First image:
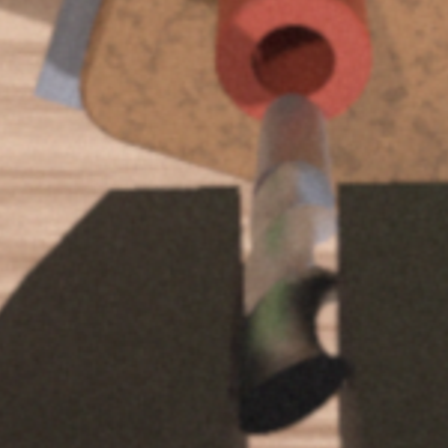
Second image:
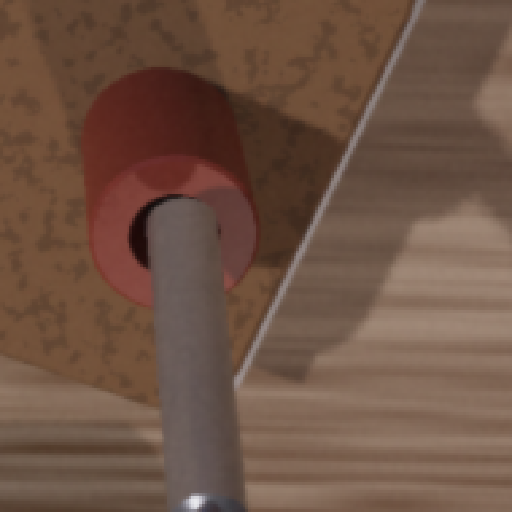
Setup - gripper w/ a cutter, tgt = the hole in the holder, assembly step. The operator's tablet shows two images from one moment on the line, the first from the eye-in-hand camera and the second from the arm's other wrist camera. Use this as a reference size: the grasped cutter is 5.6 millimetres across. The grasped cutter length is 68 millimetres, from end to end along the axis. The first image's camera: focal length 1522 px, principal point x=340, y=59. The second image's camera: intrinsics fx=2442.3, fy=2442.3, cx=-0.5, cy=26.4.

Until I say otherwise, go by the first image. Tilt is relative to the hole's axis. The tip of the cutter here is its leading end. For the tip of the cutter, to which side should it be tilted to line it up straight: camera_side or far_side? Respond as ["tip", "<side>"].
["tip", "camera_side"]
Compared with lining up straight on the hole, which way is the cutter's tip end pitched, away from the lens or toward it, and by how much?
Away from the lens, 20°
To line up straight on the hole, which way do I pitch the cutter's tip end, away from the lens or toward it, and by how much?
Toward the lens, 20°
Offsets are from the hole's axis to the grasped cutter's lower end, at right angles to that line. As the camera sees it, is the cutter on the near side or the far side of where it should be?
the far side
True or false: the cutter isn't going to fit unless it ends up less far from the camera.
True
